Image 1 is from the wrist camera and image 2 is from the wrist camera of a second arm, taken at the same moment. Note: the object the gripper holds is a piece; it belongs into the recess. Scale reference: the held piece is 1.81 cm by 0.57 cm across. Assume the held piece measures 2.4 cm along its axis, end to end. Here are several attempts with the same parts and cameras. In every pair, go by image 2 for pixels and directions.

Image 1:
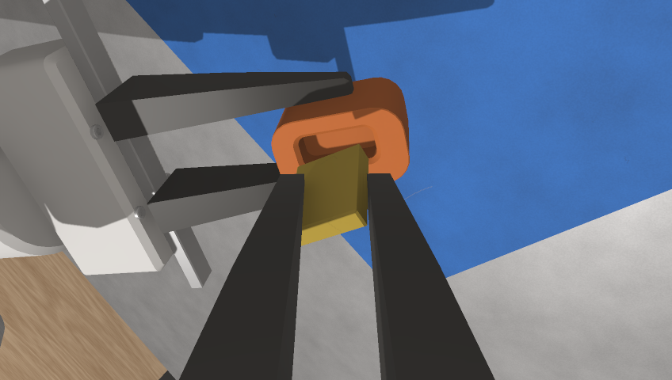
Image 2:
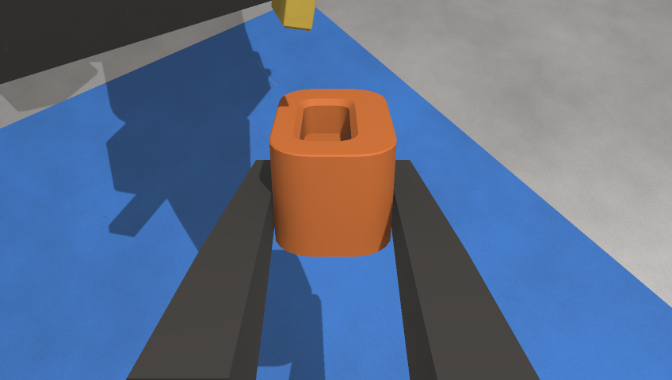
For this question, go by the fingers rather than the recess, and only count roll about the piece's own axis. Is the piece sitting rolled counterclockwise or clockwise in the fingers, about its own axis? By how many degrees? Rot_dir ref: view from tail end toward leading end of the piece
Counterclockwise, 28°
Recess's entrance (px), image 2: (325, 117)
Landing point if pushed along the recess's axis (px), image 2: (293, 113)

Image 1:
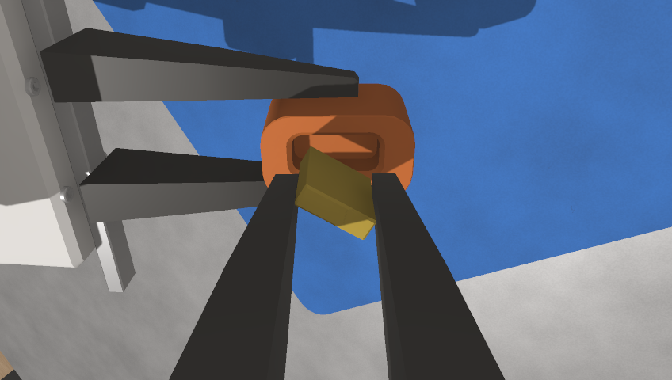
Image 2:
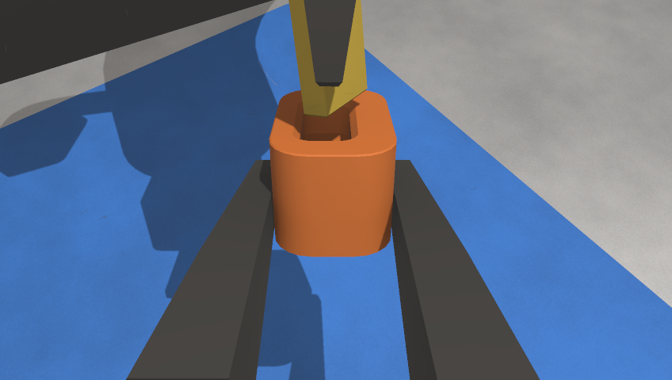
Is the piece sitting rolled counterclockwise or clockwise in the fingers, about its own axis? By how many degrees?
Clockwise, 31°
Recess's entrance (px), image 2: (325, 117)
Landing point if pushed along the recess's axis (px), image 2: (337, 117)

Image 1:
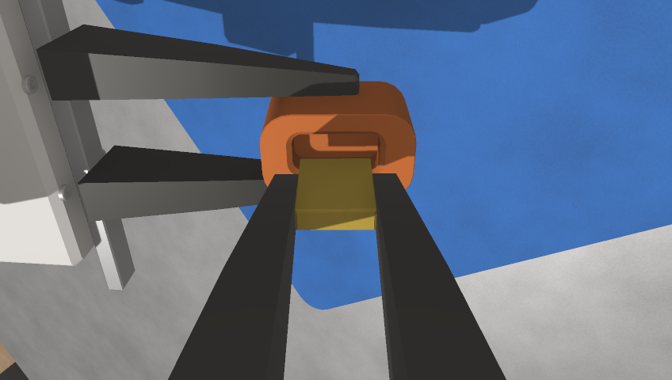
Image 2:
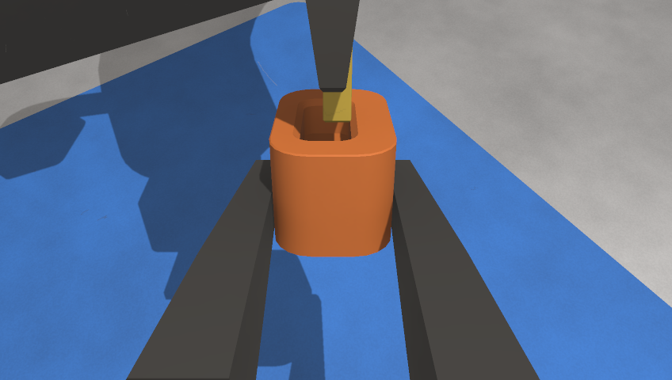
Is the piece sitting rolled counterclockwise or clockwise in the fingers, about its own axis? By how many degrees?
0°
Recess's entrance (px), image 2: (325, 117)
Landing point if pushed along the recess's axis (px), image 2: (336, 118)

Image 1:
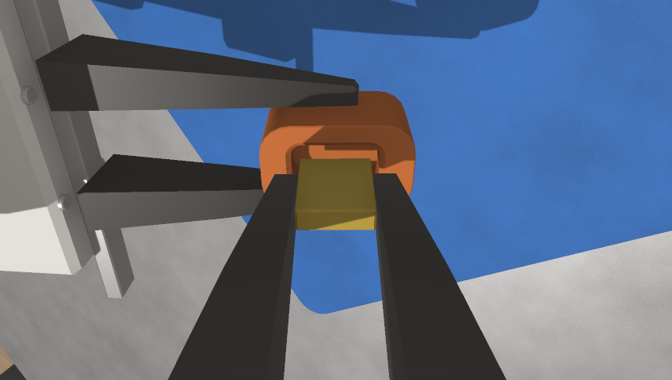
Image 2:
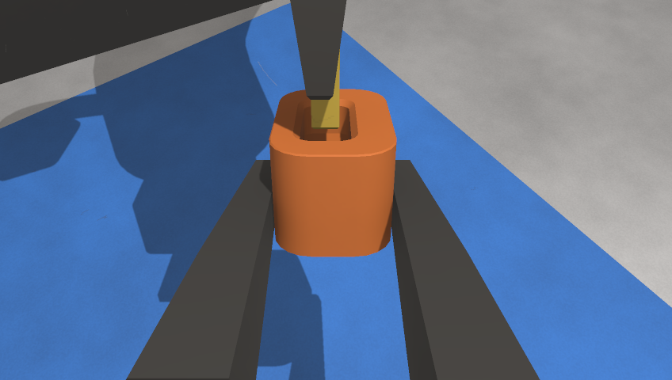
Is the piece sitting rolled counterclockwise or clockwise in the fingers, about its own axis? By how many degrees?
0°
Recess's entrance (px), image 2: (325, 117)
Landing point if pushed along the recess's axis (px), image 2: (325, 117)

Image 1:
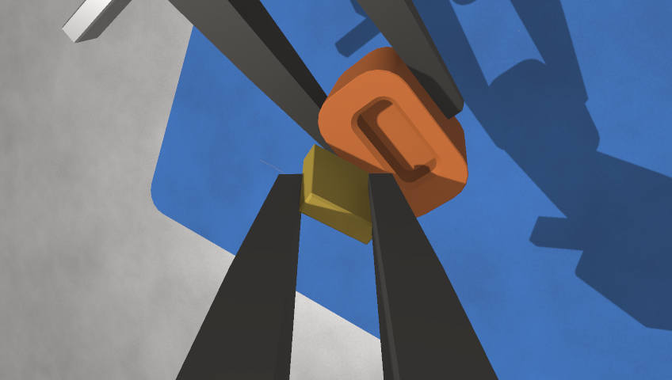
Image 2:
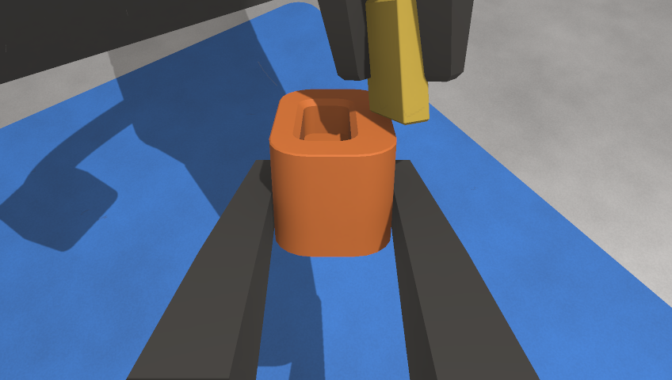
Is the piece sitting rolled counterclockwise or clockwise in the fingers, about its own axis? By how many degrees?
Clockwise, 32°
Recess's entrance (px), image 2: (325, 117)
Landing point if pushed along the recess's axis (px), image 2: (397, 124)
